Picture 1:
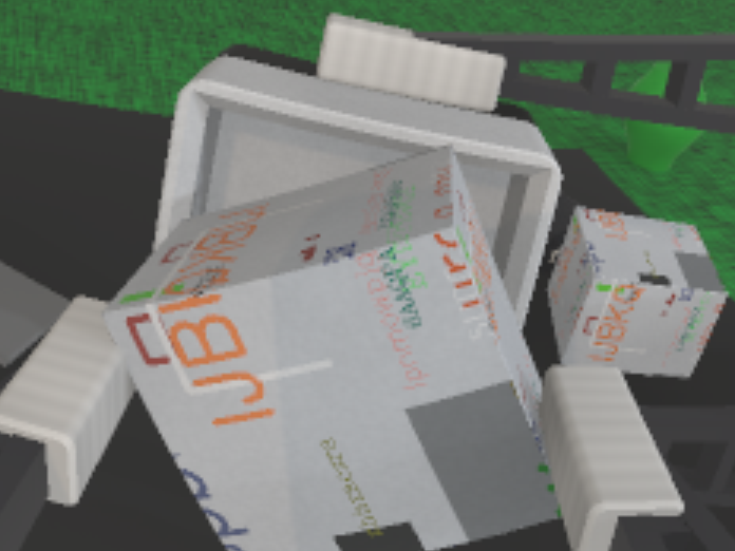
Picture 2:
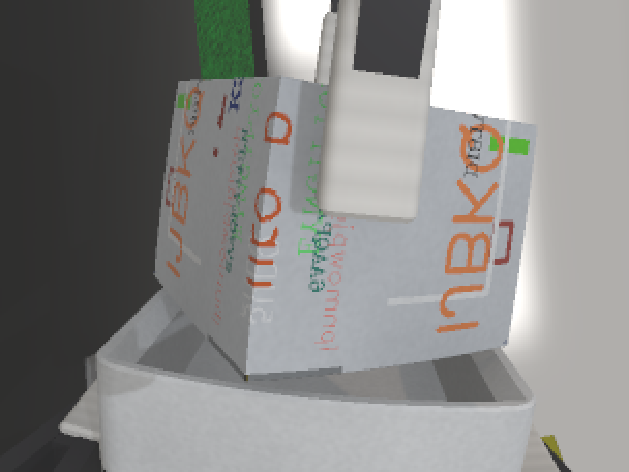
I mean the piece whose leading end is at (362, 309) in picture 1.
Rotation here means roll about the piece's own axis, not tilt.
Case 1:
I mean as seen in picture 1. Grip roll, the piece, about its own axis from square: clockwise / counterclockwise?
Counterclockwise
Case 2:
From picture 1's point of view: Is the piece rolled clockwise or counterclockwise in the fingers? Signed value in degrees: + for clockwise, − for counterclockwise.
-27
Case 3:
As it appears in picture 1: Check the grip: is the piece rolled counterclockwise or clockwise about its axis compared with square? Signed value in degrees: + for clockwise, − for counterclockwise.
-27
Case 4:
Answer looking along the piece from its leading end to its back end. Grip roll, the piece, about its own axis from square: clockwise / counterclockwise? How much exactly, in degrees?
Clockwise, 27 degrees
